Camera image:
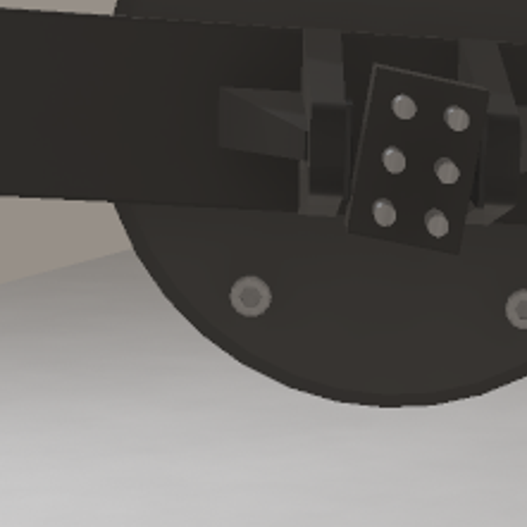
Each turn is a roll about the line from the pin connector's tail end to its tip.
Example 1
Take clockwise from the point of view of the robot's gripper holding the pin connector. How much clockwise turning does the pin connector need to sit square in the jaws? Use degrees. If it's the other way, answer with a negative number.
8.5
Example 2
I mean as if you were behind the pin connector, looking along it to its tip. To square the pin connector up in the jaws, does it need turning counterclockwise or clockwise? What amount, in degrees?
clockwise, 8.5 degrees
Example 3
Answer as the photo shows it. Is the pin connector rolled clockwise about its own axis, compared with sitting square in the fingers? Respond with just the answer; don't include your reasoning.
yes
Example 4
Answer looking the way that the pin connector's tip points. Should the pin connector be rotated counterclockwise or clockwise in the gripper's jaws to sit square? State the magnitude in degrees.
clockwise, 8.5 degrees
